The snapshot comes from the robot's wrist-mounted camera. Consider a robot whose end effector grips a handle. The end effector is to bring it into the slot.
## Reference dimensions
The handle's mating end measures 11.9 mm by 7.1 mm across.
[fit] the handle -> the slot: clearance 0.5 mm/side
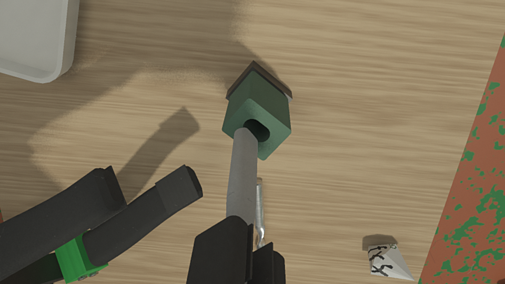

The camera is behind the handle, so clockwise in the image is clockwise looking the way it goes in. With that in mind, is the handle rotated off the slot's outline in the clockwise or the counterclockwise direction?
It's rotated off in the clockwise direction.
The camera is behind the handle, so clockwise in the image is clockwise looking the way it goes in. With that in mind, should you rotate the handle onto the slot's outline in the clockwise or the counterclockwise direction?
Rotate it in the counterclockwise direction.
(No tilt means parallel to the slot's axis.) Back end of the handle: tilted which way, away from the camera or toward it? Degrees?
Away from the camera, 5°
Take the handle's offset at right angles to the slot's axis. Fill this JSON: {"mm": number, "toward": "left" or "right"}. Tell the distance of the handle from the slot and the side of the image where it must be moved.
{"mm": 4.2, "toward": "right"}
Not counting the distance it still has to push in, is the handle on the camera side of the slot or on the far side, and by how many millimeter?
On the far side, 1.9 mm.
